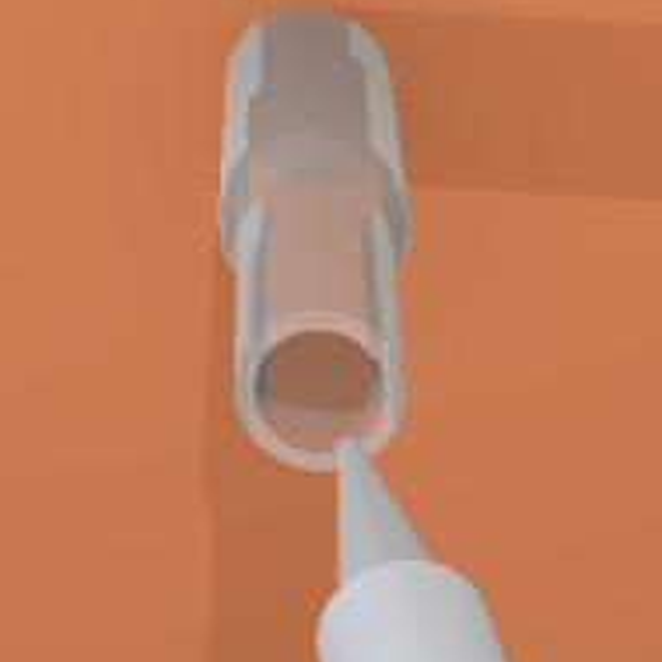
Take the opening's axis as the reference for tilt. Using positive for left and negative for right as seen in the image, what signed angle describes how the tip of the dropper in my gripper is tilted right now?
7°

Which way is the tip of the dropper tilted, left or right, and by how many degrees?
Left, 7 degrees

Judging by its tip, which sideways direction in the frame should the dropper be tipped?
Right

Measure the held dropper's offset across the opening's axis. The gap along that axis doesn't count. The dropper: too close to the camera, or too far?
Too far

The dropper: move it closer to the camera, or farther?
Closer

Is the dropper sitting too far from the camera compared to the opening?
Yes

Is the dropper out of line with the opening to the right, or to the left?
right

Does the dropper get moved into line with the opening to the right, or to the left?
left
